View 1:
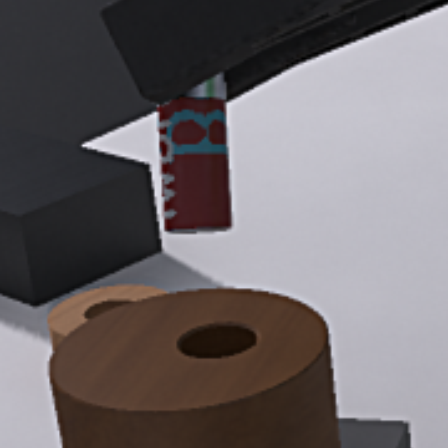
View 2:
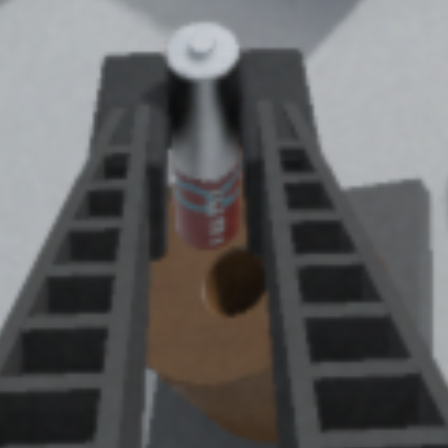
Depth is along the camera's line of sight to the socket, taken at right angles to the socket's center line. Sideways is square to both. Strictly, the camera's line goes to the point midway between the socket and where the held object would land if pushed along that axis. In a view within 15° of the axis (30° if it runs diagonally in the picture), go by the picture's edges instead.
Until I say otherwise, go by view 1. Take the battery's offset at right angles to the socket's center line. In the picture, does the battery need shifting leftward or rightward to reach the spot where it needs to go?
It needs shifting rightward.

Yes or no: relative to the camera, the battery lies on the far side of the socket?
Yes

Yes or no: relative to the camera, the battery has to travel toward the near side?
Yes

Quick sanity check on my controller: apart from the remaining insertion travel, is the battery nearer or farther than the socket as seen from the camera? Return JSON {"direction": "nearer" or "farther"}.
{"direction": "farther"}

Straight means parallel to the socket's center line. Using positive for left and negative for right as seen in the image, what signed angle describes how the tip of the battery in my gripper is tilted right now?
4°

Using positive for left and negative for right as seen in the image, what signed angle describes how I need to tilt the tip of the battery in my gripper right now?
-4°

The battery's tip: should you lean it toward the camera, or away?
away
